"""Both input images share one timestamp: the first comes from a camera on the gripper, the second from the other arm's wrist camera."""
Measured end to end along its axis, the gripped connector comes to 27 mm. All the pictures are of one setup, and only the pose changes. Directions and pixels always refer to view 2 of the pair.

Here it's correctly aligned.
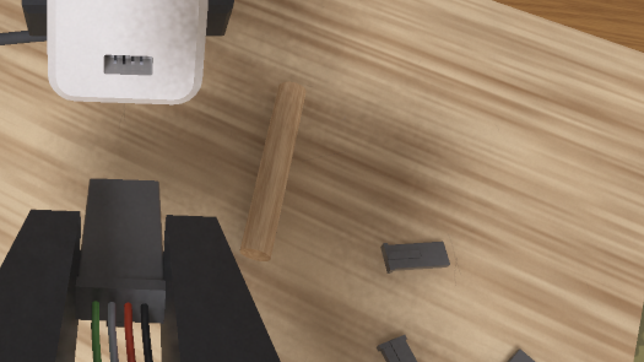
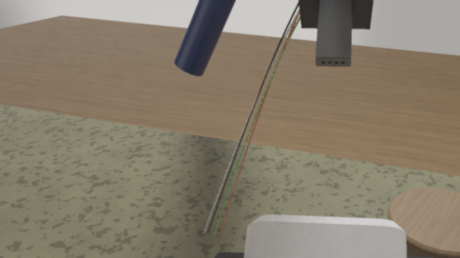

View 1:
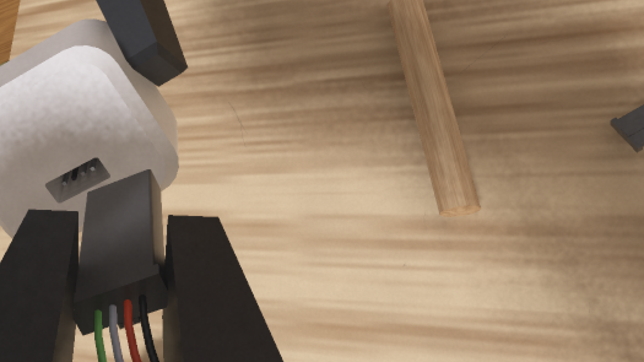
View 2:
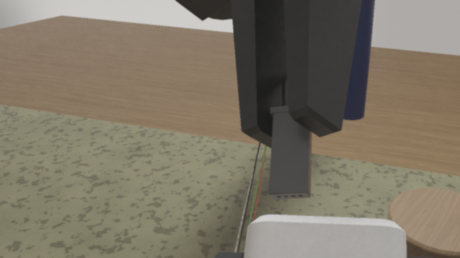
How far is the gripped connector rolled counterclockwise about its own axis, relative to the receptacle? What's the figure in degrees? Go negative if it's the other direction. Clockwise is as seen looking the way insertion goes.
-8
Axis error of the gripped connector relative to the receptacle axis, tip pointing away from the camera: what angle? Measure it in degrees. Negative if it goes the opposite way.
0
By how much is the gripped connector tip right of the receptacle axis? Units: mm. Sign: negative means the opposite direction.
-10
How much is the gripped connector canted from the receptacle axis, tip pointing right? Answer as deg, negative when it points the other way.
2
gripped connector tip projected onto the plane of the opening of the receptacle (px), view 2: (286, 236)
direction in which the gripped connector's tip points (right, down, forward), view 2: [-0.01, 0.93, -0.36]

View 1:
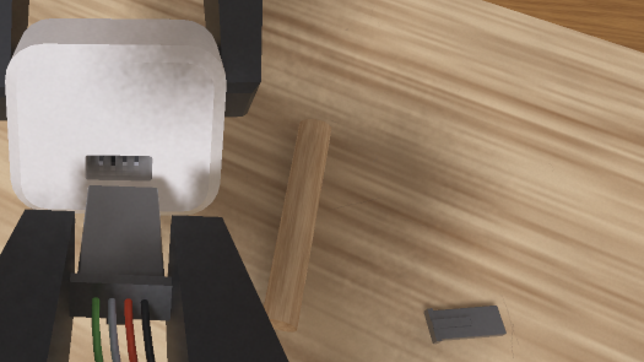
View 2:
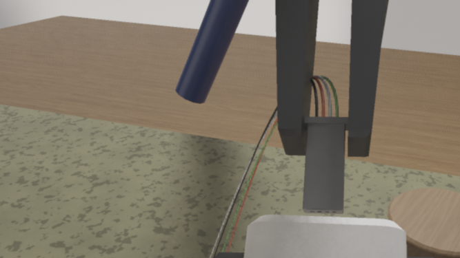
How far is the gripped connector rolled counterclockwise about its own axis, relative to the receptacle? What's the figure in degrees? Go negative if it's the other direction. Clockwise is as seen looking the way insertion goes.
-1
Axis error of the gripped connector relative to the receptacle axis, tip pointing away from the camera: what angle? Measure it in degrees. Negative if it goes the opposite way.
4
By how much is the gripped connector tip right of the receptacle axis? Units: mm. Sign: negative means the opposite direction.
-1
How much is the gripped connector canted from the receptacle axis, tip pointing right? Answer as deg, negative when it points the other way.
1
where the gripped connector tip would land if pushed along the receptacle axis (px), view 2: (321, 238)
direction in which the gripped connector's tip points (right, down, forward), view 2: [-0.04, 0.95, -0.30]

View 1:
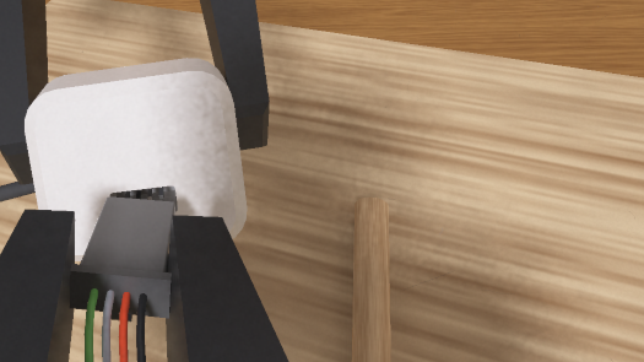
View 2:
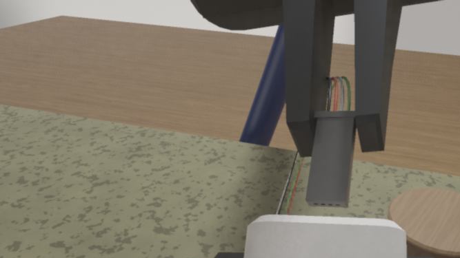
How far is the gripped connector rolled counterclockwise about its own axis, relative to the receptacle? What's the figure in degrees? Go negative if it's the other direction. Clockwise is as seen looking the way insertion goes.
-11
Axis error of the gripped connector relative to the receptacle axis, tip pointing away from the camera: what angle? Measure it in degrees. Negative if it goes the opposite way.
0
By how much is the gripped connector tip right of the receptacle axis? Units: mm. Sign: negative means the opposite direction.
0
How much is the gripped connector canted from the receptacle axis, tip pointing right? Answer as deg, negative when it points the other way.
-4
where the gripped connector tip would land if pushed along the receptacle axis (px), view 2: (325, 236)
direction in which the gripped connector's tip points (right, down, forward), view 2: [-0.12, 0.93, -0.36]

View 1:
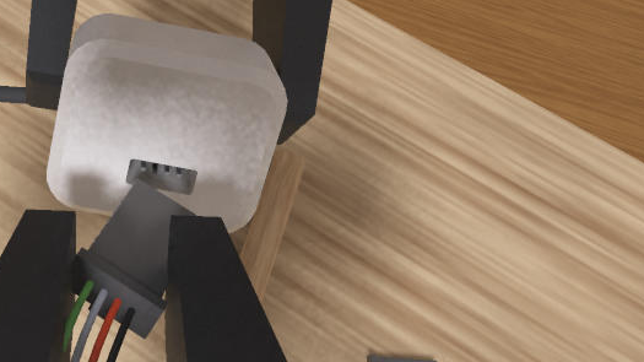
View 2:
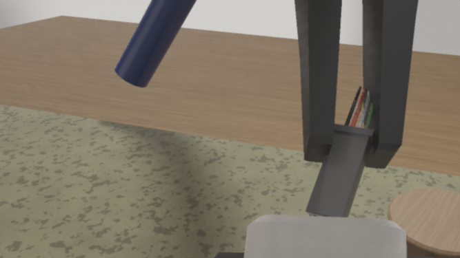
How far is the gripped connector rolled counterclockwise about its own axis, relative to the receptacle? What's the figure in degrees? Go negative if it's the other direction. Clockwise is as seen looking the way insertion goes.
-15
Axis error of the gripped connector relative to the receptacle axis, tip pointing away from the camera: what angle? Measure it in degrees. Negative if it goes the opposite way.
4
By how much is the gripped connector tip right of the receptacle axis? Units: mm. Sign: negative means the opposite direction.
0
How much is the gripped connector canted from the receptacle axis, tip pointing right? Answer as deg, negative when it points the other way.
-16
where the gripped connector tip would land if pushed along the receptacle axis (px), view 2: (324, 239)
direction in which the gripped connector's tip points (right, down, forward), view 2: [-0.32, 0.91, -0.27]

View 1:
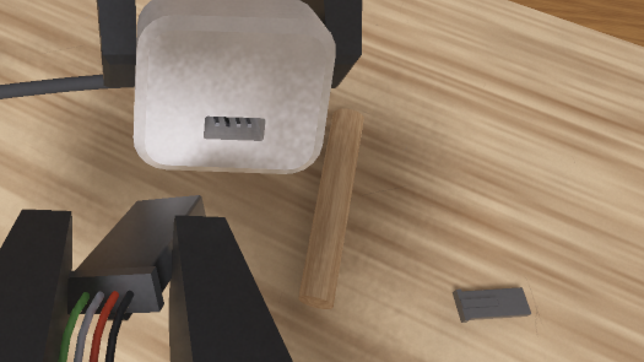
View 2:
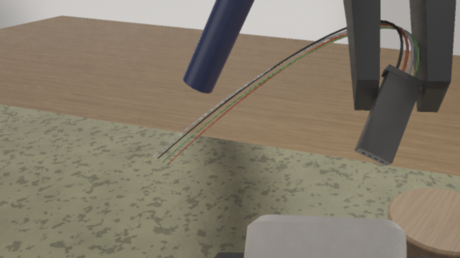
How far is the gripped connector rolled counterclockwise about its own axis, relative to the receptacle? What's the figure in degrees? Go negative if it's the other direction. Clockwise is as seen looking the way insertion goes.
17
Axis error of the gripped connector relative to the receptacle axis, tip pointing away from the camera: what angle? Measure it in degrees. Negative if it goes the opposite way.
7
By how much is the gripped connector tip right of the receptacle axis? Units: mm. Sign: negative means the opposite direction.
13
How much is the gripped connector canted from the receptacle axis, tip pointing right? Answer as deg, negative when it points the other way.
-20
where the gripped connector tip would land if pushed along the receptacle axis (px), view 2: (372, 242)
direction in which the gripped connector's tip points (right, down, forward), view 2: [-0.37, 0.91, -0.20]
